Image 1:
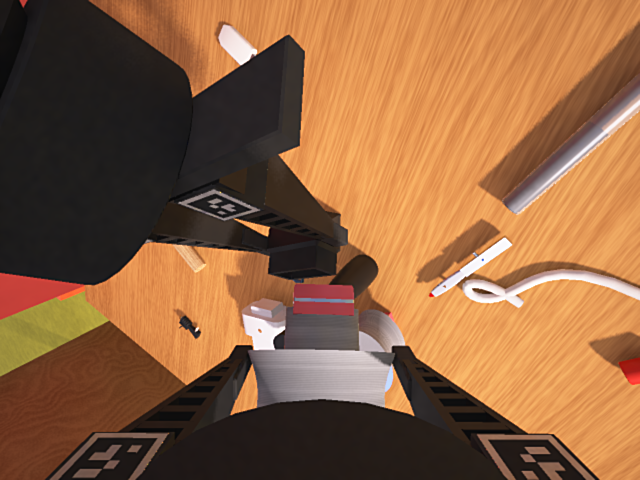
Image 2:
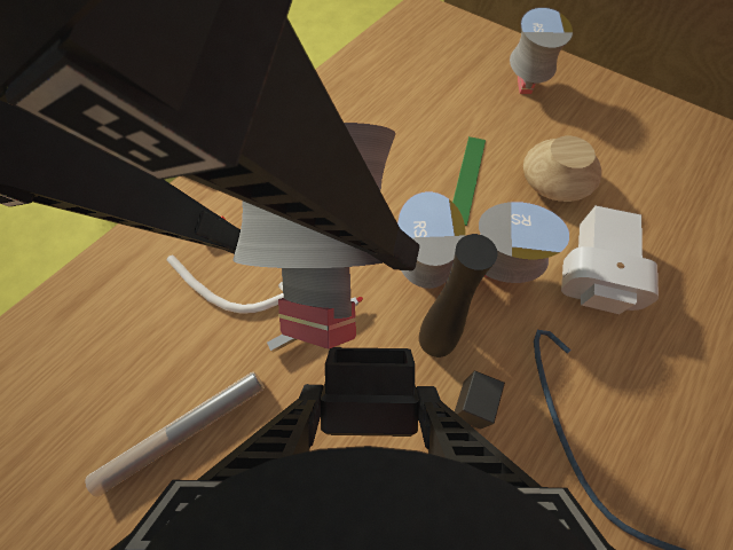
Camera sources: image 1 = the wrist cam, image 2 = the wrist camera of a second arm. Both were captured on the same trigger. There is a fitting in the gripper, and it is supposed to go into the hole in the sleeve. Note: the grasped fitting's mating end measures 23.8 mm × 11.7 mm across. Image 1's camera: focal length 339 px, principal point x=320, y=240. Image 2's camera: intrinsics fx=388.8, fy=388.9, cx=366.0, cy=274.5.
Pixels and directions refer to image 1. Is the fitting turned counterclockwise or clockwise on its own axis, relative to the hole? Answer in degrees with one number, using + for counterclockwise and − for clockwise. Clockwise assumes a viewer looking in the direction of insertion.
-41
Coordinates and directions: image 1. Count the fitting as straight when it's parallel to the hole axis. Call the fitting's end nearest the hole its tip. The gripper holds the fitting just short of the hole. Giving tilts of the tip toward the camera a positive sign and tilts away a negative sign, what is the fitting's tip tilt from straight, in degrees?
-2°
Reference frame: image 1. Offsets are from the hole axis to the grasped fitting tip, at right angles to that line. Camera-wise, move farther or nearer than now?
Farther
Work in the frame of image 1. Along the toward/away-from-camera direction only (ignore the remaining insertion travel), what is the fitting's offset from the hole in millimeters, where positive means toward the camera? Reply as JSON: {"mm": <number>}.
{"mm": 15.1}
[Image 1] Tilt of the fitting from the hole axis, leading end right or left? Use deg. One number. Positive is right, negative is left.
-1
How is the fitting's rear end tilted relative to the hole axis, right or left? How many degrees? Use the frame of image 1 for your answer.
Right, 1°
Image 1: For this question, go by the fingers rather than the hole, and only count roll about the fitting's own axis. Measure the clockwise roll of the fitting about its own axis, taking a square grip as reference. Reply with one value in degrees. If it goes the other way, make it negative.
5
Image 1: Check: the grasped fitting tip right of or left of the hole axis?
Right
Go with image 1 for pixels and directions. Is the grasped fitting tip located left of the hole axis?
No
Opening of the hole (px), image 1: x=301, y=274
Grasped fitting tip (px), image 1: x=322, y=287
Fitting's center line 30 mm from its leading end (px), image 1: x=321, y=364
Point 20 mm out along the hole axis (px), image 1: x=298, y=318
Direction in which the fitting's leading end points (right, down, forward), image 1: [0.02, -0.94, 0.35]
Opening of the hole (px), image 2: x=370, y=356
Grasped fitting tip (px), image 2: x=317, y=336
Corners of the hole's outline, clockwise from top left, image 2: x=335, y=349, x=404, y=350, x=408, y=363, x=332, y=362
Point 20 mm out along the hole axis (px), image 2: x=371, y=297
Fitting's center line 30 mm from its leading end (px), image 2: x=312, y=242
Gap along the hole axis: 8.4 mm
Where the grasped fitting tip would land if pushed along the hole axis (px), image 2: x=317, y=362
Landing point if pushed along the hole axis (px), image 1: x=323, y=267
